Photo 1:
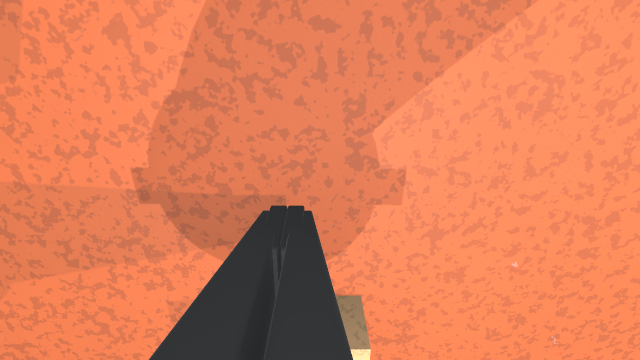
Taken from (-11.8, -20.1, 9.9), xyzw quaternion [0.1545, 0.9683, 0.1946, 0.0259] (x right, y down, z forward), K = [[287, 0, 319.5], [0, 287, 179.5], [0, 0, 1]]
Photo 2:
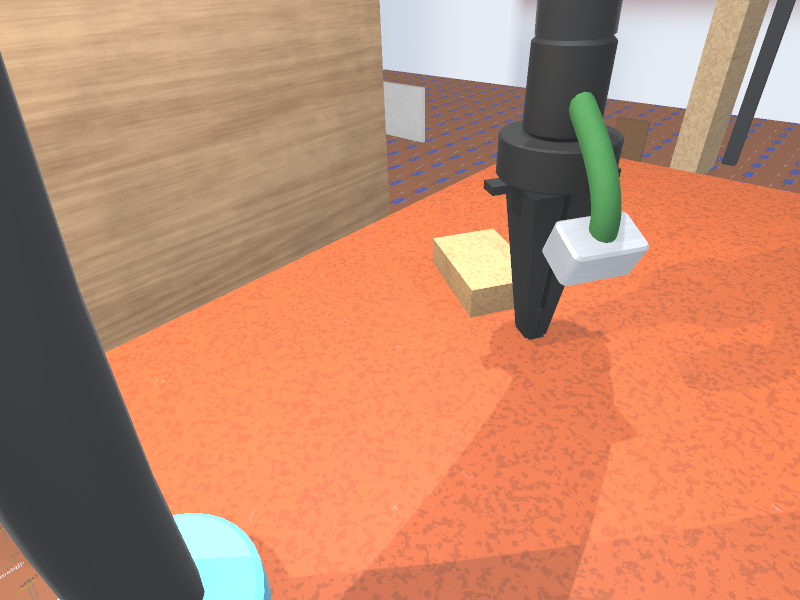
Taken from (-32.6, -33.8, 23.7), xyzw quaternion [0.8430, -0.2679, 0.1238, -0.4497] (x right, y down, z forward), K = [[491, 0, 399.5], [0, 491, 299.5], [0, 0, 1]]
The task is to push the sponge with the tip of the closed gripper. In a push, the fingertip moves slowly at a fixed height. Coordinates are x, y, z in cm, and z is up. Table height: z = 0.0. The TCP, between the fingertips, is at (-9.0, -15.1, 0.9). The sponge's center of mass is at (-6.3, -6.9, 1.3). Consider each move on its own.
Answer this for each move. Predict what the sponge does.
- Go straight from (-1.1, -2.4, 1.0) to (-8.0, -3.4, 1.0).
It slides, and turns counterclockwise by about 35° (seen from above).
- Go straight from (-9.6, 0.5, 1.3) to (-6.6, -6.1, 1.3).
It slides, and turns clockwise by about 10° (seen from above).
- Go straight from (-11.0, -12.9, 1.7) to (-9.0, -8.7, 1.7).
It slides, and turns clockwise by about 10° (seen from above).
